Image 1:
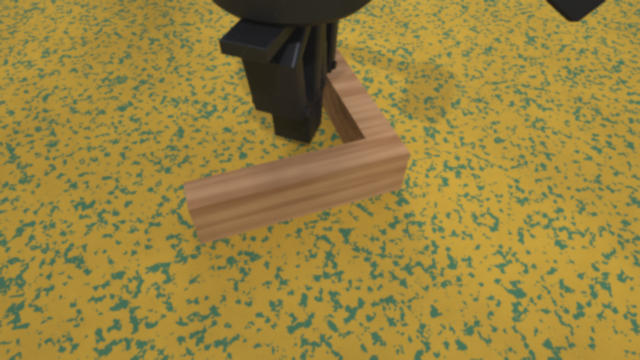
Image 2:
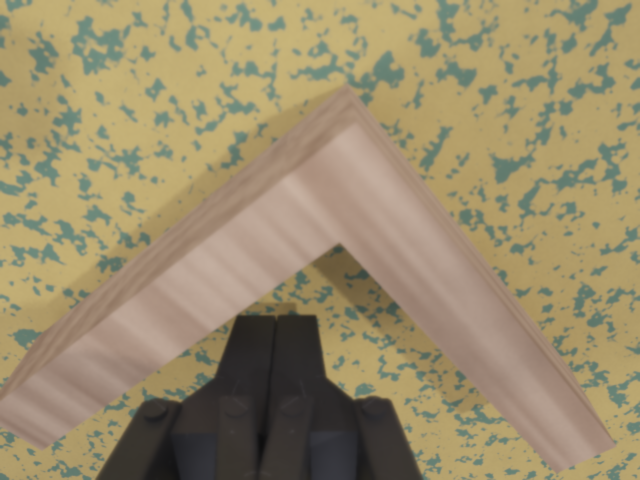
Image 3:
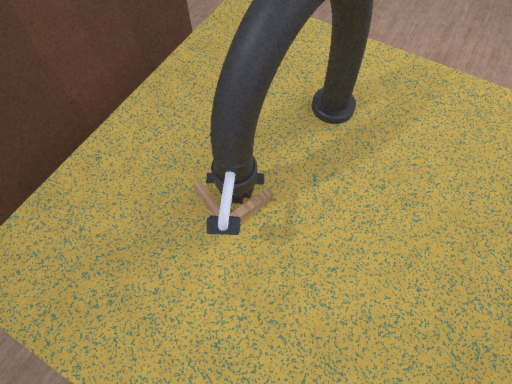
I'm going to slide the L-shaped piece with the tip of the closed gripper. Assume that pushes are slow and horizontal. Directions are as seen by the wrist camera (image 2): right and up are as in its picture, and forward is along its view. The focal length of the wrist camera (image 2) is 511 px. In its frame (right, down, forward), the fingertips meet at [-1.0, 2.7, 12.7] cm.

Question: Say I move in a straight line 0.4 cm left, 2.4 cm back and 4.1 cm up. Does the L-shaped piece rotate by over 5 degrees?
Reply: Yes

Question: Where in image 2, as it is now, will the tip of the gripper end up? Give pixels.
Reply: [249, 170]

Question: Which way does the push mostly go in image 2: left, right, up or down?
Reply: up

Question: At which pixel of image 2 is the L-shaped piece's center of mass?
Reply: [320, 298]

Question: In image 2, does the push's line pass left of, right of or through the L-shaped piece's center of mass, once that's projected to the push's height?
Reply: Left of it

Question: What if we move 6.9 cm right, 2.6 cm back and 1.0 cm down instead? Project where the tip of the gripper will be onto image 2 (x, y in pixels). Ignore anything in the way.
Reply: [617, 426]
